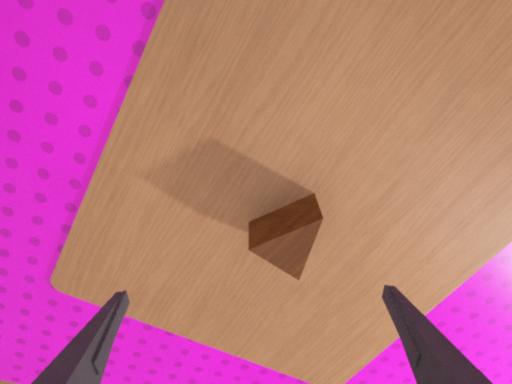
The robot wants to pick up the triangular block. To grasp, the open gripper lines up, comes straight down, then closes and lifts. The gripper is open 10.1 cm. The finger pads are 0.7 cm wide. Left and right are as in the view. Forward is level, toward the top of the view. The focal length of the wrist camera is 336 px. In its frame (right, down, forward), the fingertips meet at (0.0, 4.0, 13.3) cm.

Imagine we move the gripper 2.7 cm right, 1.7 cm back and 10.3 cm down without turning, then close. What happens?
It's held firmly, and lifts cleanly.

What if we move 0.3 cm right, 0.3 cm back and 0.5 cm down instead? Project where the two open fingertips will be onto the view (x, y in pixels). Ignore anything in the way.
(140, 293) and (383, 287)

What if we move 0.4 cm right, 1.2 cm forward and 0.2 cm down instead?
(134, 268) and (396, 262)

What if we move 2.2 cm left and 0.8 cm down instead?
(80, 283) and (323, 277)

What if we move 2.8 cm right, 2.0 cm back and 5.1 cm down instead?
(214, 253) and (395, 249)

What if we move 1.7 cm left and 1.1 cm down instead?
(95, 277) and (333, 272)

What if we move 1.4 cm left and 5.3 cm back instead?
(119, 378) and (333, 373)

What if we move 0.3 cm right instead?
(136, 296) and (390, 290)

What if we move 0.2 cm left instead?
(123, 296) and (377, 290)
